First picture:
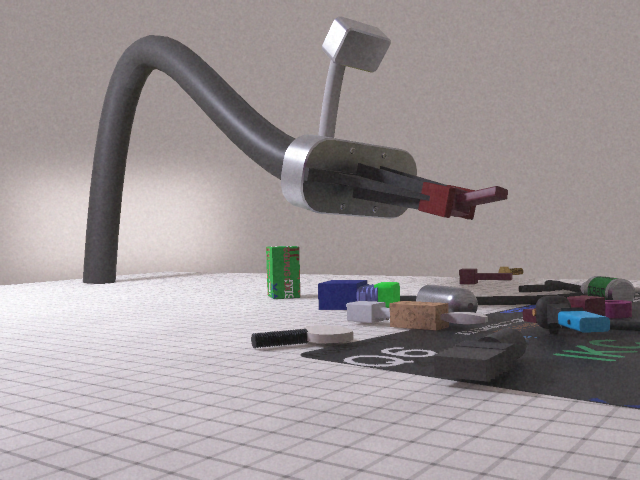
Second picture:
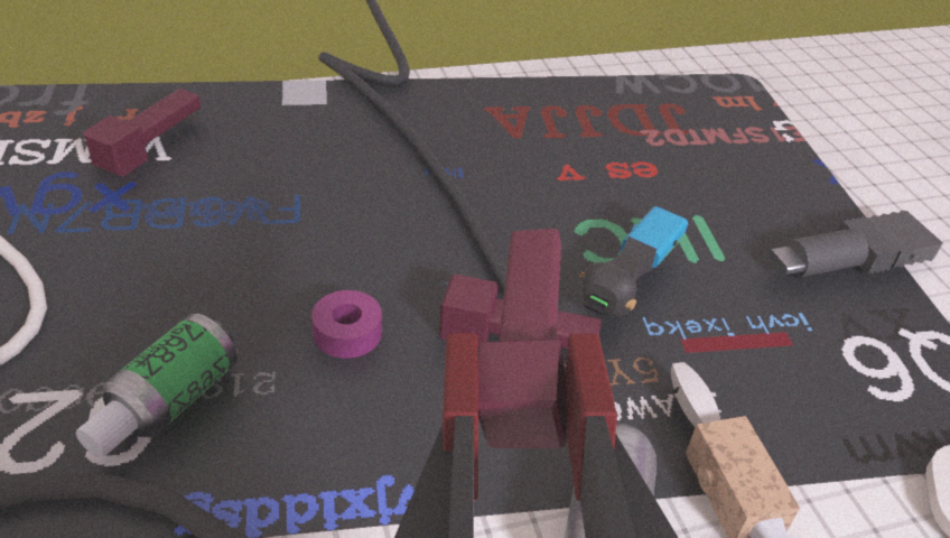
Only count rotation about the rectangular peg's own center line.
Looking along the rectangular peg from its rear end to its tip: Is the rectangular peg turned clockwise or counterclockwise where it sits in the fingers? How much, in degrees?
counterclockwise, 11°
